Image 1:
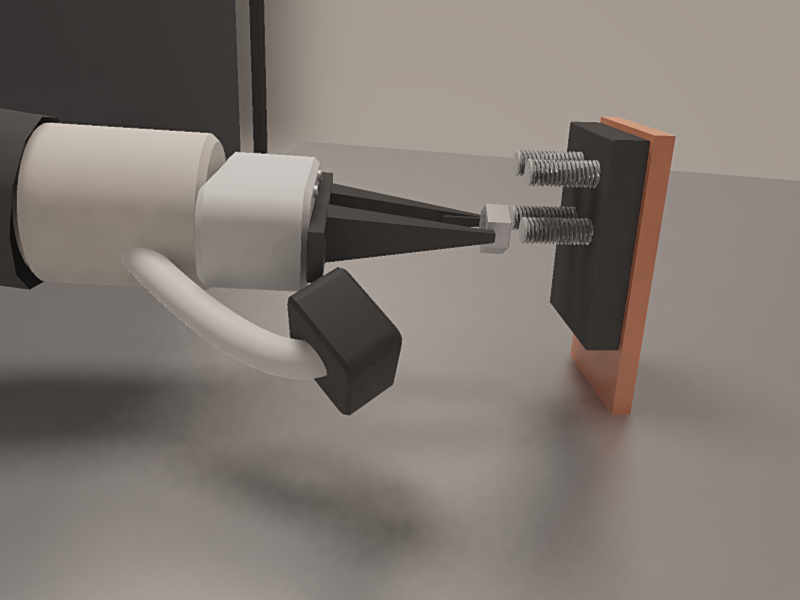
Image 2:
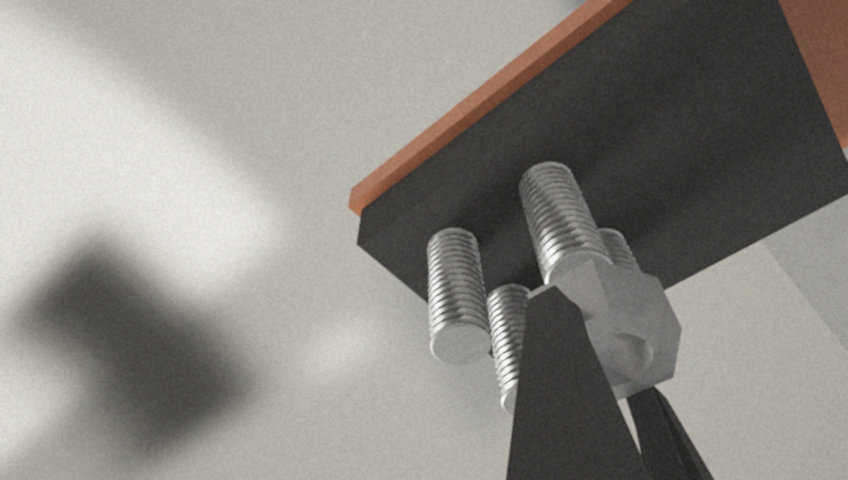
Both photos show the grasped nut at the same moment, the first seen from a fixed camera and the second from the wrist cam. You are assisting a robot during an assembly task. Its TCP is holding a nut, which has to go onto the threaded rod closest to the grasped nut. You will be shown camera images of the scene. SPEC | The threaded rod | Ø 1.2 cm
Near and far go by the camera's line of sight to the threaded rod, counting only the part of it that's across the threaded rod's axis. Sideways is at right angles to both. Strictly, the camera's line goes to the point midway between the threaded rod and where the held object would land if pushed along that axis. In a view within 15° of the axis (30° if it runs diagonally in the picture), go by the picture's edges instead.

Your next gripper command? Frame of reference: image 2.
It's lined up and straight, so guide it straight on.
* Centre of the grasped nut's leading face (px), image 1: (505, 230)
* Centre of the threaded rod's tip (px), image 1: (521, 230)
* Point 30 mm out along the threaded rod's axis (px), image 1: (454, 229)
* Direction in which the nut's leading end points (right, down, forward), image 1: [1.00, 0.05, 0.08]
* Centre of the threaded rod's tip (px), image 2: (580, 278)
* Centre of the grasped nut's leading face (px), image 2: (590, 309)
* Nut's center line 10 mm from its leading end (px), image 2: (607, 360)
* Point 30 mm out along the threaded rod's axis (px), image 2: (639, 441)
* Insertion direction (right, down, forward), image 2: [-0.01, -0.60, 0.80]
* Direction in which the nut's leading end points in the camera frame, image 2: [0.00, -0.63, 0.77]
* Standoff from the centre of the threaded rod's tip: 7 mm
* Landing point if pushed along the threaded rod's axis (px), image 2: (579, 279)
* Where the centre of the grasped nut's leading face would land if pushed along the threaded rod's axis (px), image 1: (521, 230)

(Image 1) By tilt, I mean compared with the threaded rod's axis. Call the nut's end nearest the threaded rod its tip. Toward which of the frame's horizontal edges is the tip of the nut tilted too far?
Toward the bottom edge

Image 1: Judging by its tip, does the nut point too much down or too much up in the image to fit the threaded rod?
down
